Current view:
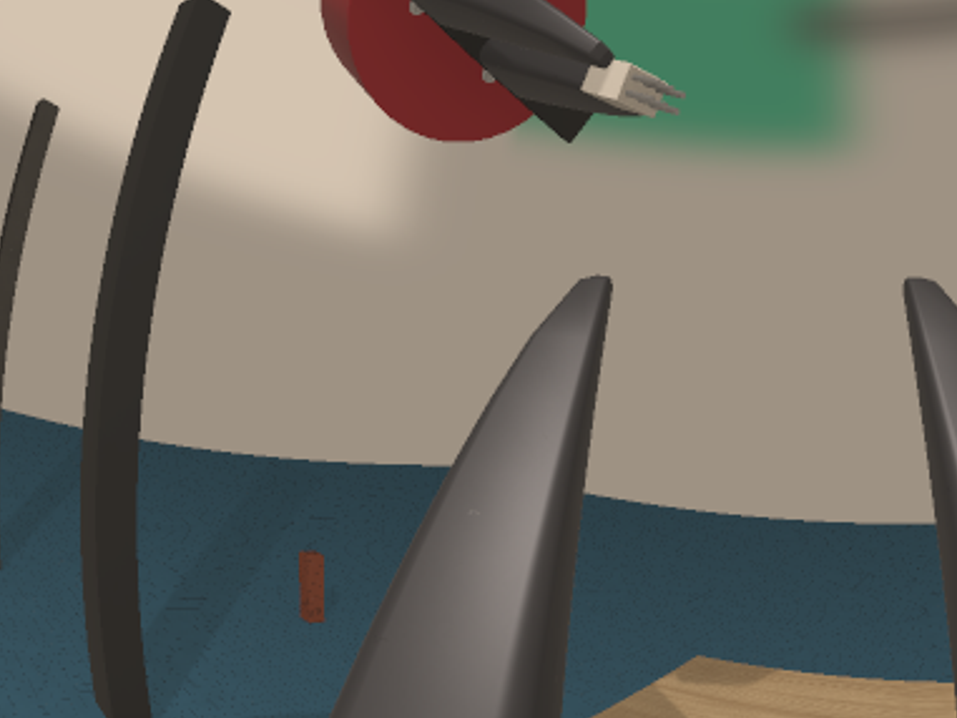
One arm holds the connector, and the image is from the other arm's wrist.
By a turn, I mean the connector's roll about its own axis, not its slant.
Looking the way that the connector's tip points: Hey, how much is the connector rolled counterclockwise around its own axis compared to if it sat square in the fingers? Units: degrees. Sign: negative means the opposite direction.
-16
